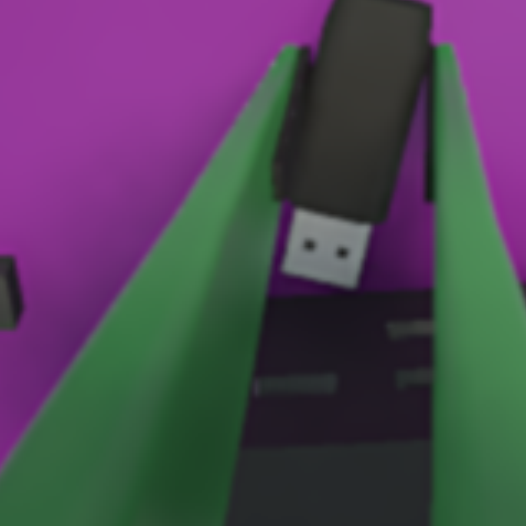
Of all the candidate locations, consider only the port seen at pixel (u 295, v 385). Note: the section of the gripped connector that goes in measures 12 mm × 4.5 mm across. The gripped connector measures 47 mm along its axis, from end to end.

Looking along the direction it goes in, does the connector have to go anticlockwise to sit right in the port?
Yes
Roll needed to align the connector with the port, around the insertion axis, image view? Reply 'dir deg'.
ccw 7
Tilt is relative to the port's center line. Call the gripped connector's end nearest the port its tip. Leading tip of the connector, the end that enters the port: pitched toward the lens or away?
Toward the lens
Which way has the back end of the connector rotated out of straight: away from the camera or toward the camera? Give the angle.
Away from the camera, 3°
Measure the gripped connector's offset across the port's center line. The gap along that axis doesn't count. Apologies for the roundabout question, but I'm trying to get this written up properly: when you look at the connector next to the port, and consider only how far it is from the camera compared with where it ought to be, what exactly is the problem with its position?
It's too far from the camera
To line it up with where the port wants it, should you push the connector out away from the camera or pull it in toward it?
Pull in
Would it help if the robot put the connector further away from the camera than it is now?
No
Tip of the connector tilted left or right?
Left
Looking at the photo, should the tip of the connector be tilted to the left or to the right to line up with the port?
To the right.
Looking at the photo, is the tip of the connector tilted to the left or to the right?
To the left.
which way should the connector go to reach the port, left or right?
left
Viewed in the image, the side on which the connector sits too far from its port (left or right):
Right
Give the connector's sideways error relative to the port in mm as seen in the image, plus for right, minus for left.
+4.8 mm
